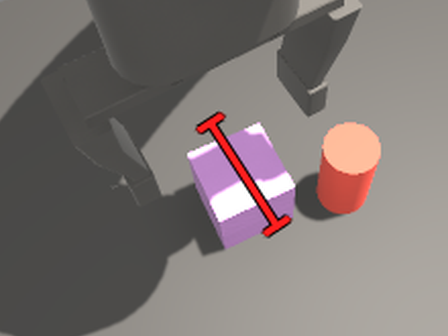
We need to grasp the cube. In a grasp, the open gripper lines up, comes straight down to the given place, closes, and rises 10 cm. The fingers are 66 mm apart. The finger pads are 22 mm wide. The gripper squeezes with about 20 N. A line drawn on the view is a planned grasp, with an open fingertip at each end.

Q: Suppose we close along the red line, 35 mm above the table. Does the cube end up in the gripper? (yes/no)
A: yes
